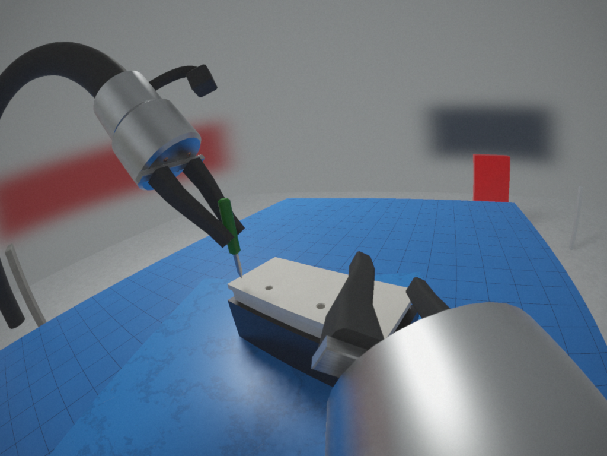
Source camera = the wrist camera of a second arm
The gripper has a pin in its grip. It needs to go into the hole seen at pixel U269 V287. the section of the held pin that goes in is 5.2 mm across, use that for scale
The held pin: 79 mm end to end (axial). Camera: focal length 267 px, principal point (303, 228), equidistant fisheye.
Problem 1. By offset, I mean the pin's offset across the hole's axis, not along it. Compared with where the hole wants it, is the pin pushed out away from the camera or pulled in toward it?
Pushed out
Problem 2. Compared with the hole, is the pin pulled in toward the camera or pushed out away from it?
Pushed out
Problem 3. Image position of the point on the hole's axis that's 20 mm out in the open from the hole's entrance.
(265, 268)
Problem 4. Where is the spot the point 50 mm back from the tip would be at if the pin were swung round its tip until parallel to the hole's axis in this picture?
(230, 230)
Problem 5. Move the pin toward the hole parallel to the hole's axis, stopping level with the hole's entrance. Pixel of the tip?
(243, 285)
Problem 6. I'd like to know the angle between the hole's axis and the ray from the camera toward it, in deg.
60.3°
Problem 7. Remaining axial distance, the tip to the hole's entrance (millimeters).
7 mm
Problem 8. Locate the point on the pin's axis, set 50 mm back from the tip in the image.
(230, 230)
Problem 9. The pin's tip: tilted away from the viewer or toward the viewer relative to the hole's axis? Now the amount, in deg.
0.0°
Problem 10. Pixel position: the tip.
(241, 278)
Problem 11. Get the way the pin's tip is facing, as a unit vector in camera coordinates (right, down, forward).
[0.13, 0.94, 0.31]
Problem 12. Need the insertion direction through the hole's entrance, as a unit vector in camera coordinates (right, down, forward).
[0.13, 0.94, 0.31]
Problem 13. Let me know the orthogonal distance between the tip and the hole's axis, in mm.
29 mm
